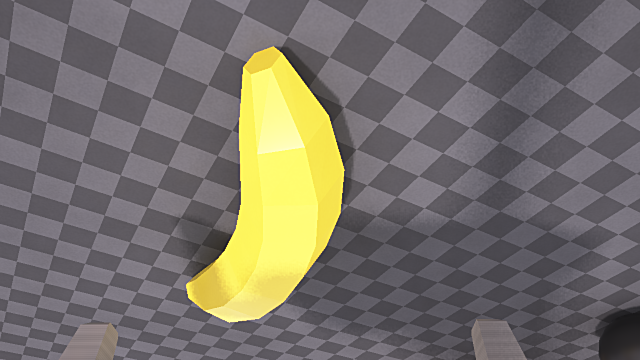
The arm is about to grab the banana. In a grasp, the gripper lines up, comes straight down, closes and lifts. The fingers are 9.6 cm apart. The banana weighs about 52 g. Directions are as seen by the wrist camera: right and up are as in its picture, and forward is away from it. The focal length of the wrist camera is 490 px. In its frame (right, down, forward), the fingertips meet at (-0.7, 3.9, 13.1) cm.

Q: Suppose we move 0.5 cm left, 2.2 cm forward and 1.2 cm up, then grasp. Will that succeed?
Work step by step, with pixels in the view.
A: Open fingertips: (126, 267) and (435, 264)
Their height above the table: 2.4 cm
Way in: clear.
The fingers overlap it by 0.2 cm from their tips.
They meet a corner or a slope.
That's too steep for friction to hold.
Answer: No

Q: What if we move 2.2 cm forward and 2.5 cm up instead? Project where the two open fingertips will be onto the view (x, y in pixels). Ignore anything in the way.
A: (143, 225) and (451, 222)

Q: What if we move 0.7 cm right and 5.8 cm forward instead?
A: (195, 282) and (444, 280)

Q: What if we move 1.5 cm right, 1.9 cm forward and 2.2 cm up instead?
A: (188, 236) and (503, 232)

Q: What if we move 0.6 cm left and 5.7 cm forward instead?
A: (161, 283) and (412, 280)

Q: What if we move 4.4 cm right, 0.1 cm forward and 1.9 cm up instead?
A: (277, 255) and (636, 251)

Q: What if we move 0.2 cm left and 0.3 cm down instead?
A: (105, 338) and (464, 335)
